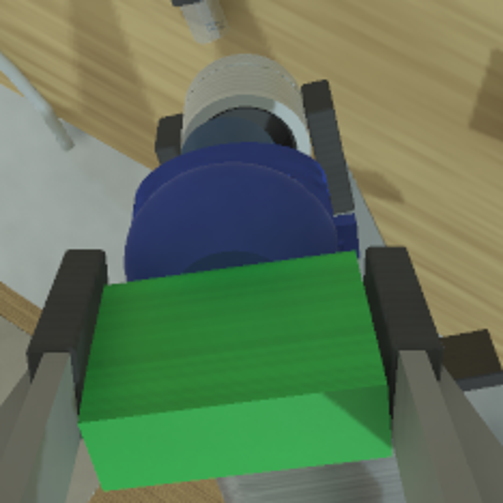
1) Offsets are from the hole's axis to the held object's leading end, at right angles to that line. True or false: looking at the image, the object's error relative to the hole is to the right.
False
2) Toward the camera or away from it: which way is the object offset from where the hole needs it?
Toward
